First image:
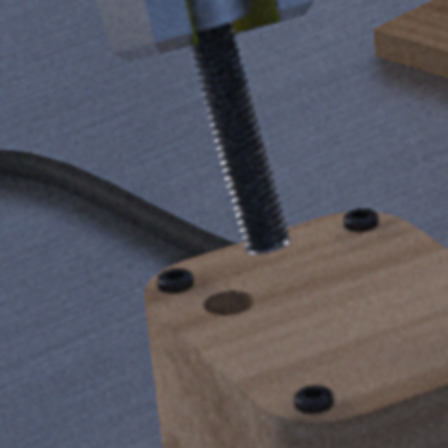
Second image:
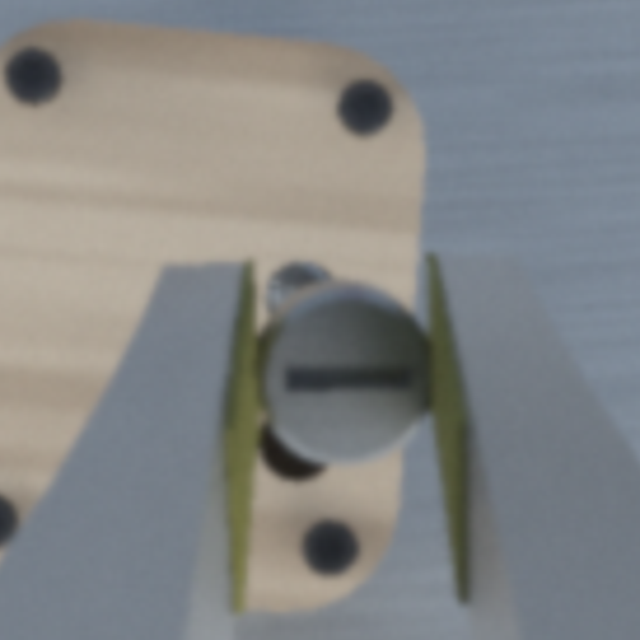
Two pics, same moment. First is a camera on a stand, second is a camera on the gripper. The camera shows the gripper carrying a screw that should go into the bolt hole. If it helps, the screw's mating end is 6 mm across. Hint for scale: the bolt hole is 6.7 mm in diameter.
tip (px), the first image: [268, 247]
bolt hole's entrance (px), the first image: [228, 302]
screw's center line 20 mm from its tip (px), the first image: [226, 93]
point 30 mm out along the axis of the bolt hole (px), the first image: [205, 89]
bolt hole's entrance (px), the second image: [297, 442]
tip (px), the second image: [301, 296]
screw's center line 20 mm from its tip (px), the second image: [326, 341]
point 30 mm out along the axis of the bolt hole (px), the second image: [318, 427]
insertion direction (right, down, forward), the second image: [-0.09, 0.11, 0.99]
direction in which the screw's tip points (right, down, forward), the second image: [-0.13, -0.15, 0.98]
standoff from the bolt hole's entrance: 12 mm
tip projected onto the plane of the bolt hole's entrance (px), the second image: [293, 312]
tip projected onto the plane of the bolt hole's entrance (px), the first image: [277, 333]

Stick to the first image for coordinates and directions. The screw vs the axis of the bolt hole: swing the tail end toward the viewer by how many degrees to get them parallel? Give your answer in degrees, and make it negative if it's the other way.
+11.9

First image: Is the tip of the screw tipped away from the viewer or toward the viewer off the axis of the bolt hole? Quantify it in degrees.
toward, 11.9 degrees

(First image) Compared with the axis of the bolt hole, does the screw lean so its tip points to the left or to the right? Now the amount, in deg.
right, 9.2 degrees

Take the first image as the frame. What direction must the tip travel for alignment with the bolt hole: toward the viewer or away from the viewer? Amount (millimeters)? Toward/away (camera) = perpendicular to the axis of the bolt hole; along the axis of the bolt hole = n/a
away, 9 mm

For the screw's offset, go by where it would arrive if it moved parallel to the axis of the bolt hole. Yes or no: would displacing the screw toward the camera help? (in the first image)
No
